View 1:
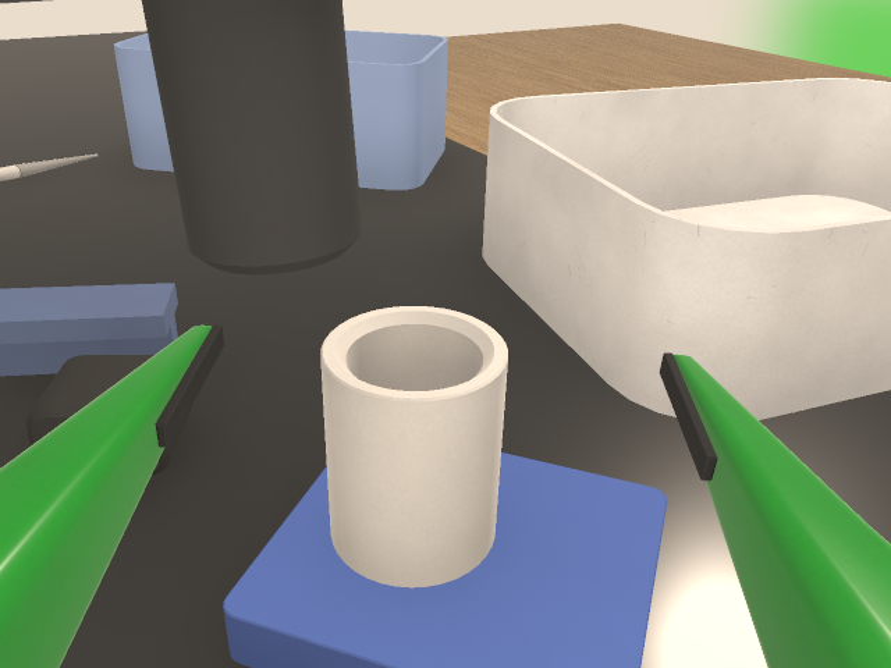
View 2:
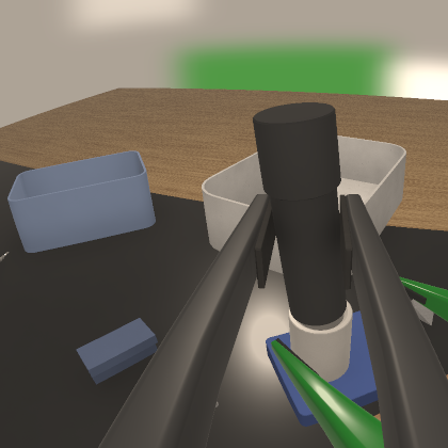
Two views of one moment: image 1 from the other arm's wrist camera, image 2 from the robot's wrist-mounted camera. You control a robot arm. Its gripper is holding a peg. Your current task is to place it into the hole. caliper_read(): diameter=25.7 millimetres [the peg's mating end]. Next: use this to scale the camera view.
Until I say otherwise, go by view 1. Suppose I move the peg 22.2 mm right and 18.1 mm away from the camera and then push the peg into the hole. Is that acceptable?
Not yet. Swing the peg's top 3 degrees right and 4 degrees toward the camera, pivoting on its tip. Then make that move, and slide it straight in.
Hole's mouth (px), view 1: (414, 347)
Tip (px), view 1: (278, 248)
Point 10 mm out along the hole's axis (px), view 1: (415, 300)
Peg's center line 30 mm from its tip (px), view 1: (249, 37)
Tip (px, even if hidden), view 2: (318, 309)
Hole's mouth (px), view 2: (320, 311)
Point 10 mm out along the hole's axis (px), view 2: (320, 298)
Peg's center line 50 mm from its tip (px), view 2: (306, 214)
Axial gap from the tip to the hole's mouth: 28.6 mm
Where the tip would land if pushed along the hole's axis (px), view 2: (318, 349)
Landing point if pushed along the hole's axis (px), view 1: (291, 406)
